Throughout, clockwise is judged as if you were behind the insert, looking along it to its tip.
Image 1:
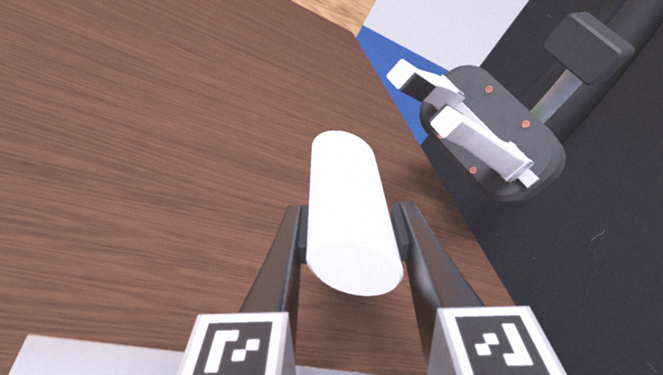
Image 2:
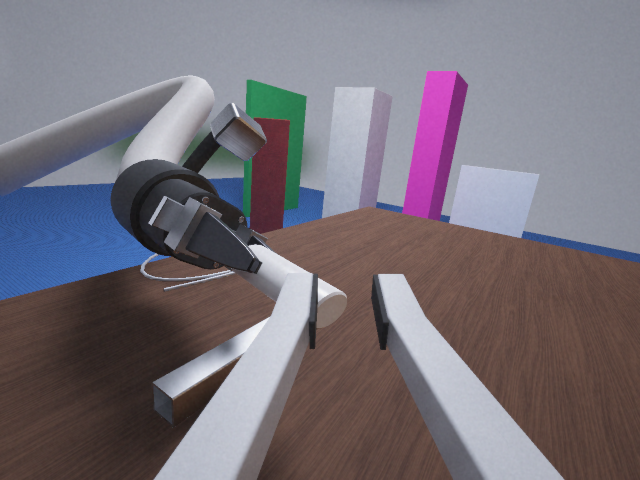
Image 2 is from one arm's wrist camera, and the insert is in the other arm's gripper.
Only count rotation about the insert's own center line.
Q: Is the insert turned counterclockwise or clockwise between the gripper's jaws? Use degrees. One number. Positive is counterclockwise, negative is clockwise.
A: -30
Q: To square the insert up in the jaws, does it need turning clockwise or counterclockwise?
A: Counterclockwise
